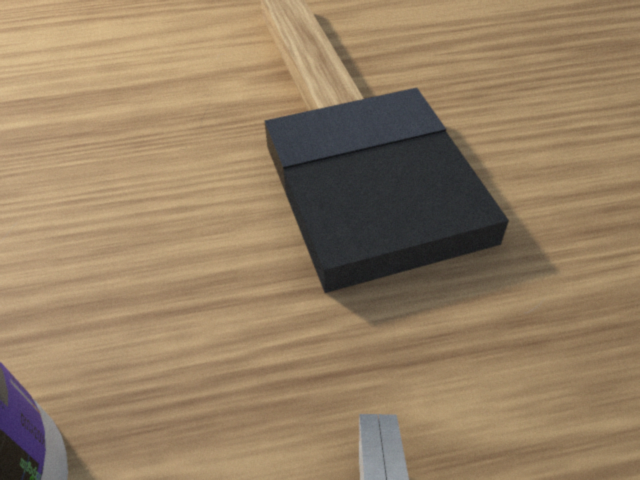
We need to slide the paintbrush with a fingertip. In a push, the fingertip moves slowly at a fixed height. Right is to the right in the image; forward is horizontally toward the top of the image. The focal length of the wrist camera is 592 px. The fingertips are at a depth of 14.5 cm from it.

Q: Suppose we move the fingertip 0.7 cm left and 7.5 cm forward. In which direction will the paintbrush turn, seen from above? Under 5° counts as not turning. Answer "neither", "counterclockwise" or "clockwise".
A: neither
